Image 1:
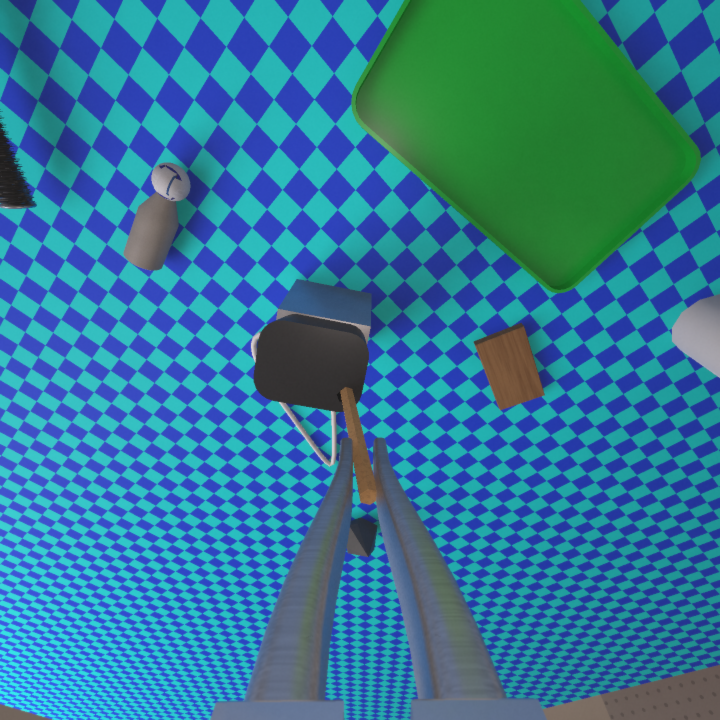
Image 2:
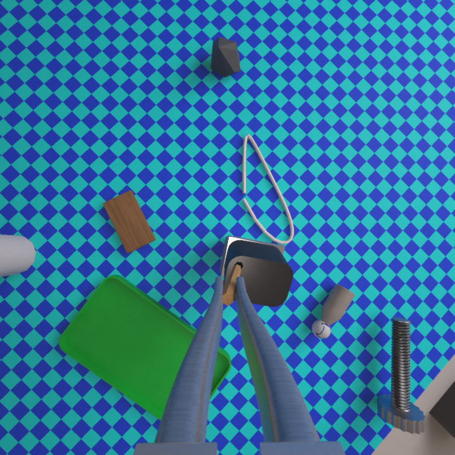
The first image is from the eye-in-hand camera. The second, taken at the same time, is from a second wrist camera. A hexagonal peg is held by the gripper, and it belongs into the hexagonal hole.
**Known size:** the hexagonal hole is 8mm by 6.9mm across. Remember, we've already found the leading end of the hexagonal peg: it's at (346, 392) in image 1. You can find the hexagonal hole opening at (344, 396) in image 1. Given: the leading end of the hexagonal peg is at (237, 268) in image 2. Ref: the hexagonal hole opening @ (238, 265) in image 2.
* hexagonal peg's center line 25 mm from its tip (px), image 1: (352, 418)
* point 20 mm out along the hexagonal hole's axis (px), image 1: (343, 408)
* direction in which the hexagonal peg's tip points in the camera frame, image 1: [-0.13, -0.41, 0.90]
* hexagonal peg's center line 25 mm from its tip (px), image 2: (234, 275)
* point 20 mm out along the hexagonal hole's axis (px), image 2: (240, 276)
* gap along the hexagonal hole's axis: 0.9 mm
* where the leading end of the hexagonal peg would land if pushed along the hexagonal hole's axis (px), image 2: (237, 268)
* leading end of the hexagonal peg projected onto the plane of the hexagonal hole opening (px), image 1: (346, 392)
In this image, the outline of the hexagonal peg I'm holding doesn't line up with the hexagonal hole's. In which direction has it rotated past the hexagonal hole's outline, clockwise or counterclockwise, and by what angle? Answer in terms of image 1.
Clockwise, 11.9°.
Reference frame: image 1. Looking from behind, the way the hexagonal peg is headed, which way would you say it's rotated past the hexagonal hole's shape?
Clockwise.
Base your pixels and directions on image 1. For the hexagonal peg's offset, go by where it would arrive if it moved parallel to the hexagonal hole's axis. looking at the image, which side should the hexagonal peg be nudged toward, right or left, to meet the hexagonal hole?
left
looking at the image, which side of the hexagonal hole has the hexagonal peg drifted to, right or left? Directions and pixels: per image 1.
right
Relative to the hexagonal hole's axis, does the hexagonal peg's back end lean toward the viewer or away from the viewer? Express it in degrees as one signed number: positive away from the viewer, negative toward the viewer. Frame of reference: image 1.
11.9
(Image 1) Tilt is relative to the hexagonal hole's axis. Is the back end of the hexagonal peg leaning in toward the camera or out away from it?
away
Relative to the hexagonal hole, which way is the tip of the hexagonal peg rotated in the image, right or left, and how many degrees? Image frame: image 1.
Left, 7.2 degrees
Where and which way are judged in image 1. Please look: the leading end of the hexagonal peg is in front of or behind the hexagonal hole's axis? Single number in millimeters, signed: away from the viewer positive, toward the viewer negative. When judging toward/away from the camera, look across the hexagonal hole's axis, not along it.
-2.2
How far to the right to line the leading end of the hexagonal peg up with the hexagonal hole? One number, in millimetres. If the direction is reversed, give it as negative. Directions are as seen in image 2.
1.6
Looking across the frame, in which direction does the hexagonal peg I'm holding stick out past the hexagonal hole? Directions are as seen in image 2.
To the left.
